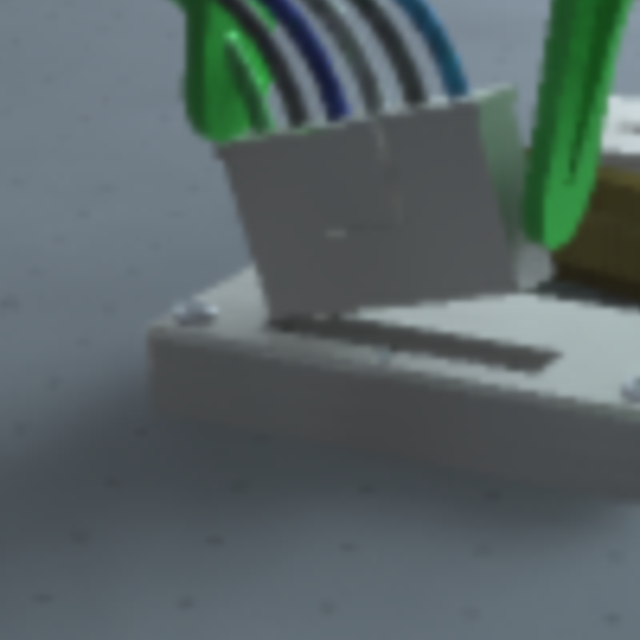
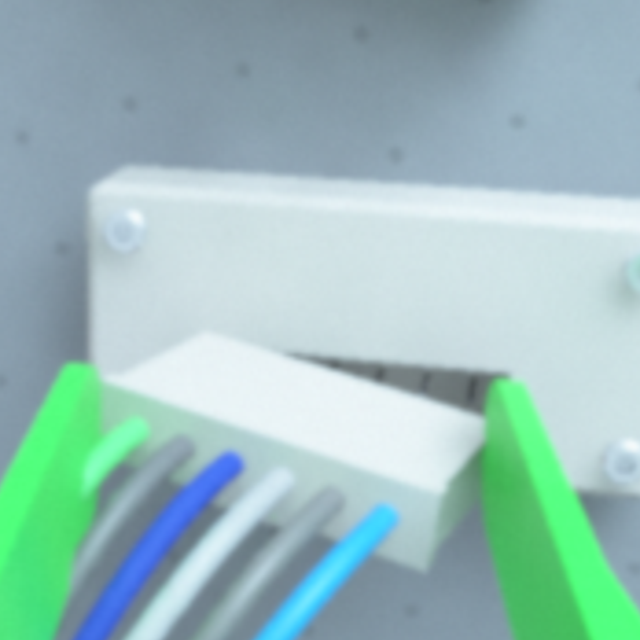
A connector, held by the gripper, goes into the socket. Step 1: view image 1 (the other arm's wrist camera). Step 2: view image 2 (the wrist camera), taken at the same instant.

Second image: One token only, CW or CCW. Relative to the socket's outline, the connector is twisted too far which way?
CW
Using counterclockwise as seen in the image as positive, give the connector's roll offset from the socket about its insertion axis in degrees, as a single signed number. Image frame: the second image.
-7
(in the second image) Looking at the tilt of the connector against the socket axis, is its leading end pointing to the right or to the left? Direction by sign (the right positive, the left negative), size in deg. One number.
15
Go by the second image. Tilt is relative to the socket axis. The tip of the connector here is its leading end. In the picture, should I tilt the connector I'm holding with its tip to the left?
Yes
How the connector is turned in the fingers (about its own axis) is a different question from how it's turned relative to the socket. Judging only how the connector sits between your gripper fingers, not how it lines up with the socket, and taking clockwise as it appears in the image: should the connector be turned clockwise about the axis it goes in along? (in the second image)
No
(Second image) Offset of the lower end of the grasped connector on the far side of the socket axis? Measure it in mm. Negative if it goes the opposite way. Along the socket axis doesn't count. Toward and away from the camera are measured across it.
0.0
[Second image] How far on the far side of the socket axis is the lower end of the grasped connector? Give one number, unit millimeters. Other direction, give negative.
0.0
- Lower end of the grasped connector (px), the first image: [409, 299]
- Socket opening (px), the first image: [410, 339]
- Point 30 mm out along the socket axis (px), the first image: [403, 101]
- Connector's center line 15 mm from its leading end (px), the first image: [377, 180]
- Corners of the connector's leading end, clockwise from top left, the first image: [271, 322], [308, 302], [553, 274], [520, 295]
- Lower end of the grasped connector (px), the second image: [342, 407]
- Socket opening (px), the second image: [349, 392]
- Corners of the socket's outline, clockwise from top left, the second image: [195, 344], [512, 372], [505, 441], [194, 411]
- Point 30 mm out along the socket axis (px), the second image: [311, 490]
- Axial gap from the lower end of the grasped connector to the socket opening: 5.4 mm
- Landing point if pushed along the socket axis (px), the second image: [348, 392]
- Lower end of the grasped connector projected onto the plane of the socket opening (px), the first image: [410, 339]
